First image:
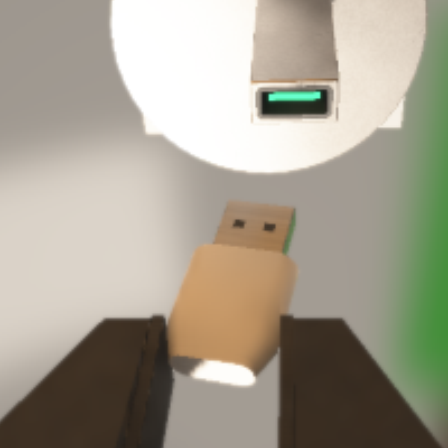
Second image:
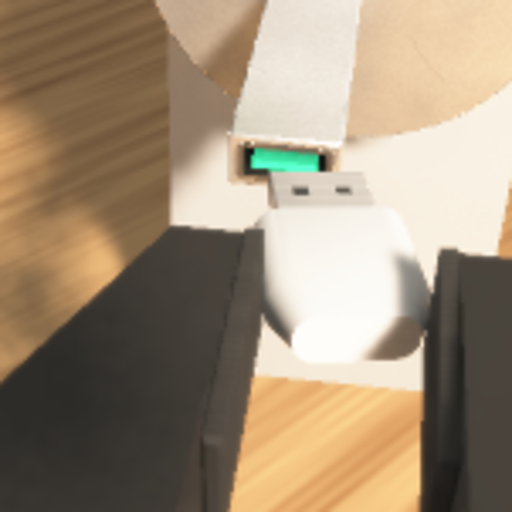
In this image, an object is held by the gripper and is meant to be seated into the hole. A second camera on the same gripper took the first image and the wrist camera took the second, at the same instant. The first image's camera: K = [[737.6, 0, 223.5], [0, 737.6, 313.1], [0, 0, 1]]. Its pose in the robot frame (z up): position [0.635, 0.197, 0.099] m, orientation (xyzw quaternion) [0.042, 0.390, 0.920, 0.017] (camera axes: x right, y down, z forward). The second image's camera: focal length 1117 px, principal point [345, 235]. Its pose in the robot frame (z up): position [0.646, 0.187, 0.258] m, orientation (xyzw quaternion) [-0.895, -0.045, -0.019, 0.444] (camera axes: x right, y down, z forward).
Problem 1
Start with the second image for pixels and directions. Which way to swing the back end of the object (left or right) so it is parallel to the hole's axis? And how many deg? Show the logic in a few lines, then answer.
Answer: Tip at [315, 186]
30 mm back along its center line: [351, 316]
If it were straight, that would be at [291, 346]
The difference has a component of 53.4 px right
At about 9.57 px/mm, that's 53.4 / 9.57 = 5.6 mm
Its back end leans asin(5.6 / 30) = 11° that way, so its tip points left
Final answer: Left, 11°

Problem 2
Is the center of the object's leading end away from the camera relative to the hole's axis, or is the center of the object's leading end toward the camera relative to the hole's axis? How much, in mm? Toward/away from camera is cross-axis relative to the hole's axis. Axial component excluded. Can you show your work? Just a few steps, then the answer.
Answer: The second image: tip at [315, 186], hole at [284, 164]
The first image: tip at [262, 211], hole at [294, 102]
Let g be the gap along the axis, d the offset away from the second image's camera, and s the offset to the right in the second image
s ≈ 4.7 mm
In the second image it looks 1.9 mm out along the axis: 0.56 g + 0.83 d - 0.02 s = 1.9
In the first image it looks 18.3 mm out along the axis: 0.47 g - 0.88 d - 0.09 s = 18.3
Solving: g = 19.6 mm, d = -10.8 mm
Final answer: Toward, 10.8 mm

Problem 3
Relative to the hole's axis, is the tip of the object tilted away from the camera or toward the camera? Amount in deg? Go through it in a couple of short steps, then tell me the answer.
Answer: Tip at [315, 186]
30 mm back along its center line: [351, 316]
If it were straight, that would be at [291, 346]
The difference has a component of 34.0 px toward the camera
At about 7.08 px/mm, that's 34.0 / 7.08 = 4.8 mm
Its back end leans asin(4.8 / 30) = 9° that way, so its tip points away from the camera
Final answer: Away, 9°
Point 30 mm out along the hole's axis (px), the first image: [294, 197]
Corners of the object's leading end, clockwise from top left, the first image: [228, 198], [295, 206], [295, 224], [230, 216]
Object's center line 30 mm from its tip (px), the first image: [218, 348]
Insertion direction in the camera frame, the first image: [0.07, -0.70, 0.72]
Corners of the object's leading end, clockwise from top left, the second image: [268, 170], [363, 170], [360, 201], [267, 202]
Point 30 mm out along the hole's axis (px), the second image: [258, 296]
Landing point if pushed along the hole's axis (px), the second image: [327, 108]
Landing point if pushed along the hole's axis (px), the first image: [265, 152]
